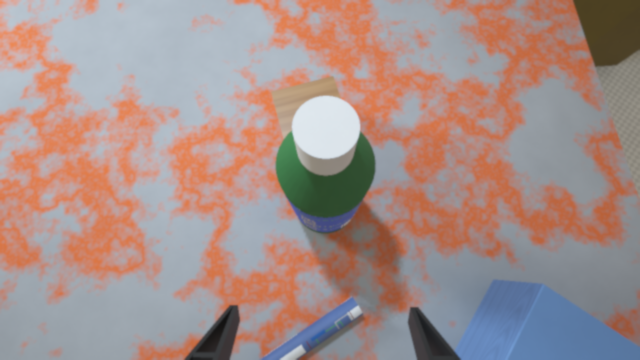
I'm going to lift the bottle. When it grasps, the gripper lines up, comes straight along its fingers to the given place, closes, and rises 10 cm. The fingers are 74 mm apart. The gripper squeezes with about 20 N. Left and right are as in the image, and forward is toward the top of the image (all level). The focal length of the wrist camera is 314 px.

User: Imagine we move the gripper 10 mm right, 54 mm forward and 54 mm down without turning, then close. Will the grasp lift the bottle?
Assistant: No.
